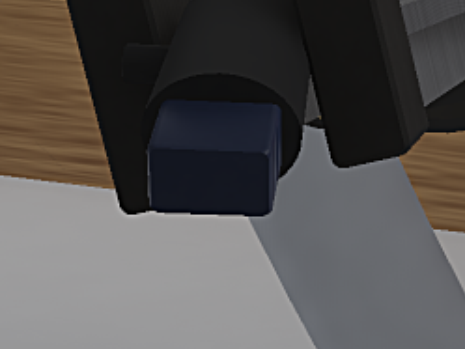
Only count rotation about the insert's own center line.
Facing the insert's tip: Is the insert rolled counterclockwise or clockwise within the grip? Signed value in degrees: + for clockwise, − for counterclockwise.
16.9
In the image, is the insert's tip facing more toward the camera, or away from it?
toward
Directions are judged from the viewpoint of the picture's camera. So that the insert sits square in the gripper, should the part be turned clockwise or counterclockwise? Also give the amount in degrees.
counterclockwise, 16.9°
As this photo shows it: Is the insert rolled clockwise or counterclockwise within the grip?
clockwise
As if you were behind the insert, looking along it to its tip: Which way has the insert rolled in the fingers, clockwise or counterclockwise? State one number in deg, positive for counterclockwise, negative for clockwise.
16.9
